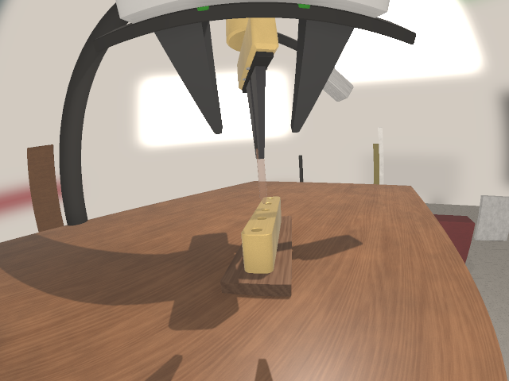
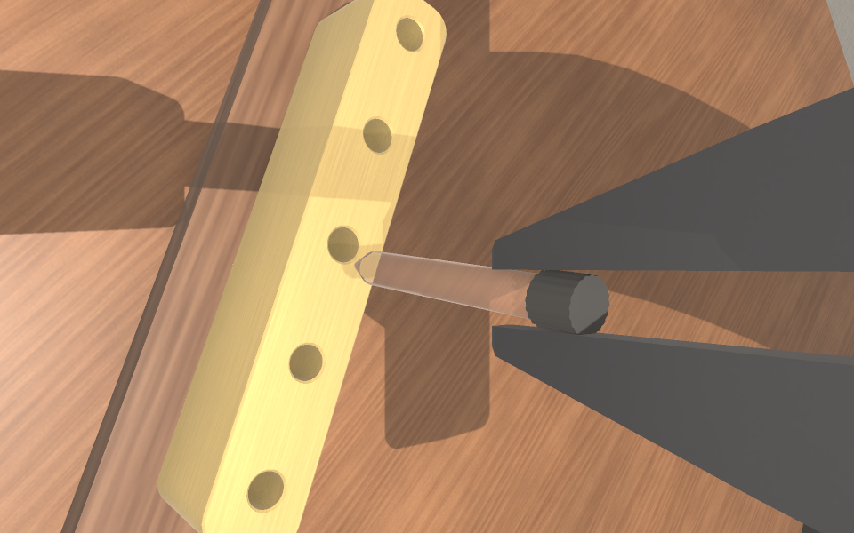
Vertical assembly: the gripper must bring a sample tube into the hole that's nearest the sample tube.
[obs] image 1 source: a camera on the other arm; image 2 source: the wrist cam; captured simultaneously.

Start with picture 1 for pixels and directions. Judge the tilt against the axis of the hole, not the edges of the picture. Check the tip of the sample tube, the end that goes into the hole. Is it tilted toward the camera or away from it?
Toward the camera
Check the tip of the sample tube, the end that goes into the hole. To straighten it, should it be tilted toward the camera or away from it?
Away from it
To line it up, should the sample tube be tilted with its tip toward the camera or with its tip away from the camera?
Tilt it 5° with its tip away from the camera.
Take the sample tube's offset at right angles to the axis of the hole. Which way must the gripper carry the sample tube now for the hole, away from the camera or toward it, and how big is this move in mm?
Toward the camera, 5.3 mm.
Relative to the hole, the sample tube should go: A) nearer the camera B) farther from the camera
A
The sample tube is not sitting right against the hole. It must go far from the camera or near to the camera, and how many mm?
Near to the camera, by 5.3 mm.
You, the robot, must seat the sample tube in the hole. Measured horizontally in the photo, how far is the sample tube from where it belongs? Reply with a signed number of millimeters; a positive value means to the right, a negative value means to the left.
-1.3 mm
